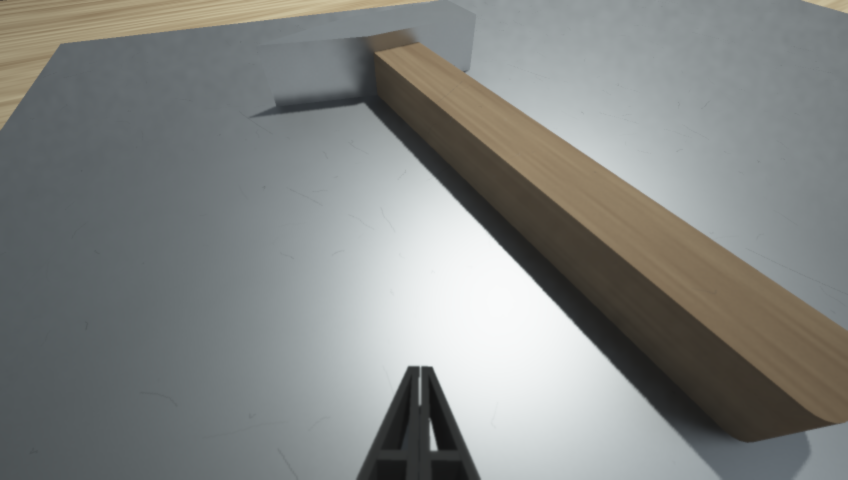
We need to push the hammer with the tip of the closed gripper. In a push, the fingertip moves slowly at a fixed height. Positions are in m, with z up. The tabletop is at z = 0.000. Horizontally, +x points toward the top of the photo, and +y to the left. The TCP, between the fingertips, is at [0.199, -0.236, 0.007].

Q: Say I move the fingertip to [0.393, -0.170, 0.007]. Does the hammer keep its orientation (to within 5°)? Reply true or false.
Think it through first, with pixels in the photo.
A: The push goes from [420, 382] to [313, 46].
In the photo, it goes mostly up.
The center of mass is at [400, 58]. Projected to the push's height, it's at [400, 71].
The push's line passes left of the center of mass.
Pushing up, left of the center of mass, turns it clockwise.
Answer: false

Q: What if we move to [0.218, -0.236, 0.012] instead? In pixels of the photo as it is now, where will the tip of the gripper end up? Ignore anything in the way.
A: [420, 300]
